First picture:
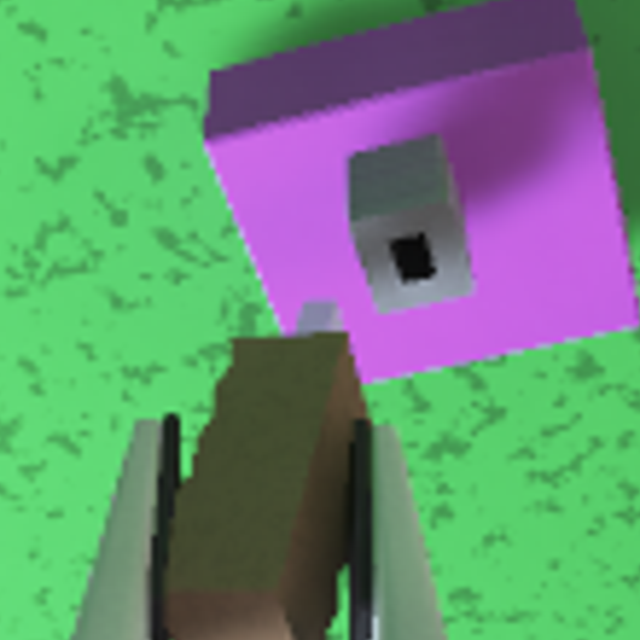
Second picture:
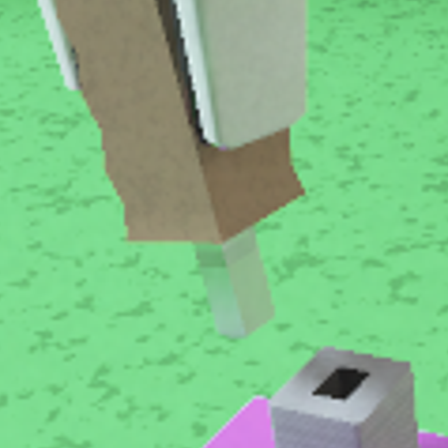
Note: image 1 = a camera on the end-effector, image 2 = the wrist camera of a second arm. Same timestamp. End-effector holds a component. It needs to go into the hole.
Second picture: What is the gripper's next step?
Swing the component's back end 6 degrees right and 9 degrees towards the camera, pivoting on its tip. Turn it 3 degrees counterclockwise, as seen from its back end. Move the component 10.3 mm right and 5.2 mm towards the camera. Then push it straight in.
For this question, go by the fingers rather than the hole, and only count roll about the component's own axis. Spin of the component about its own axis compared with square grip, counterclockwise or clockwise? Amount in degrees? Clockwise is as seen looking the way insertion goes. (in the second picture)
Unclear from this view: probably between 7 degrees clockwise and 23 degrees counterclockwise. A closer look or another angle would help.
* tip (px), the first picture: (326,318)
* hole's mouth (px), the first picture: (412,258)
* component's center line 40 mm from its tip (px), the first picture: (257,561)
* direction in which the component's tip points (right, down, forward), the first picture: [0.21, -0.71, 0.67]
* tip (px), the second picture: (248,327)
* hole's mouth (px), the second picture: (341,383)
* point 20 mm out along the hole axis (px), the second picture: (324,233)
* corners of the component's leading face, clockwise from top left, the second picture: (222,335), (249,317), (273,318), (246,336)
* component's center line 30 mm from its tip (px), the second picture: (179,75)
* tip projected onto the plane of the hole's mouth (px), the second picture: (255,371)
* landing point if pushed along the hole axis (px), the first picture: (326,286)
